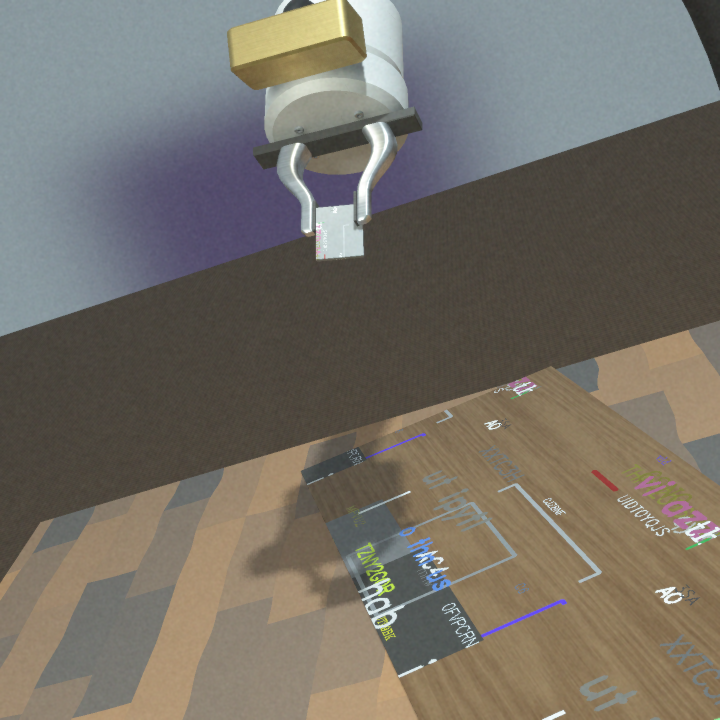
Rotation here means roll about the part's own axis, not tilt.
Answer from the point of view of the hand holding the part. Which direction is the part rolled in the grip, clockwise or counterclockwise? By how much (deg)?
Counterclockwise, 13.5°

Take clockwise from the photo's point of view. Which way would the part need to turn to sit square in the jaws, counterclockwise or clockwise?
Counterclockwise

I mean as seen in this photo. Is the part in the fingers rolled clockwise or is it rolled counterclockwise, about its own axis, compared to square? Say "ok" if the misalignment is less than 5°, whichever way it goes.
Clockwise
